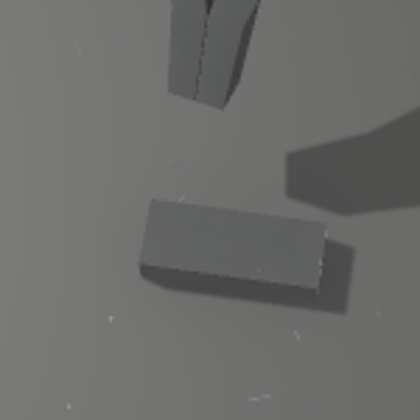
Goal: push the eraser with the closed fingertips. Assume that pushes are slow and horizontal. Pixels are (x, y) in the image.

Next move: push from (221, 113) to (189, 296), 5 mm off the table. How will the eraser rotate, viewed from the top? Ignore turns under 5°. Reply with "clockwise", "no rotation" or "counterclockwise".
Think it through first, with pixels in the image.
In the image, it goes mostly down.
The center of mass is at (233, 250).
The push's line passes left of the center of mass.
Pushing down, left of the center of mass, turns it counterclockwise.
Answer: counterclockwise
